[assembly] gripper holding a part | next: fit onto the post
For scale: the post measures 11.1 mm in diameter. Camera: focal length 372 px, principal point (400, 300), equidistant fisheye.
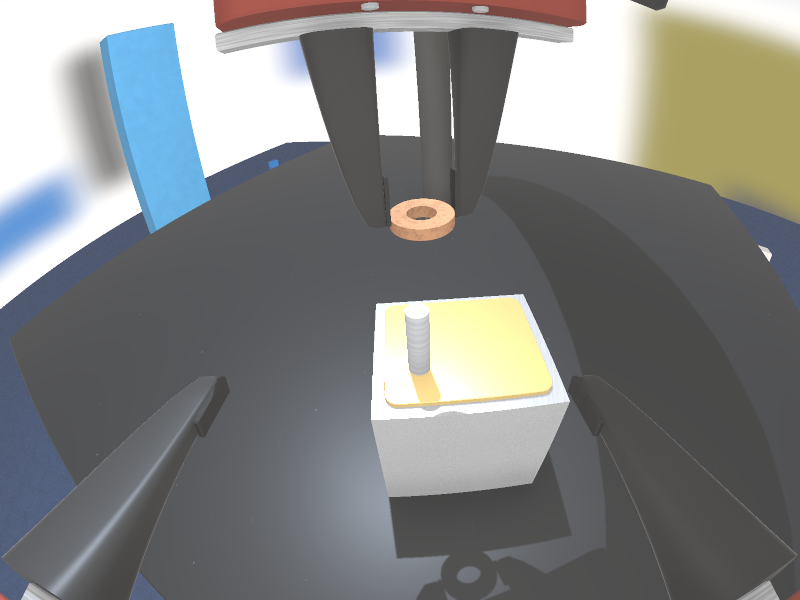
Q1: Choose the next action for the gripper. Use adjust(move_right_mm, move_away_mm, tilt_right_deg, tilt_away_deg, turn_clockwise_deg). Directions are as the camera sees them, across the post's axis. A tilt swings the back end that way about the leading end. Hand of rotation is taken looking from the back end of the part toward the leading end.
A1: adjust(-3.7, -1.8, 0, 4, 0)
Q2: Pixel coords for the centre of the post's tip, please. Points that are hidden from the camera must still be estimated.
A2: (416, 307)
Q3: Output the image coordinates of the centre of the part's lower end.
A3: (422, 224)
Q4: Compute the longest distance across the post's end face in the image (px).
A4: 16
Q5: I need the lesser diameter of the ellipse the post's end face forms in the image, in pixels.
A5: 10
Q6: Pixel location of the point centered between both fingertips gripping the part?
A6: (422, 219)
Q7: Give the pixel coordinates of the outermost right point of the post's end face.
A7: (425, 307)
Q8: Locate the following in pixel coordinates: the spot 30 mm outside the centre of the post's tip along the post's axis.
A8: (413, 247)
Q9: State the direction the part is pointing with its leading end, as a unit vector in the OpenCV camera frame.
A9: [0.07, 0.75, 0.65]
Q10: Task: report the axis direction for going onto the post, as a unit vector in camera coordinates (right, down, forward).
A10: [0.07, 0.80, 0.59]
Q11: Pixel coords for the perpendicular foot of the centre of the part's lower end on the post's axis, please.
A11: (412, 226)
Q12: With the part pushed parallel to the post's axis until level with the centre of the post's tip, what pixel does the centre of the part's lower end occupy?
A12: (425, 304)
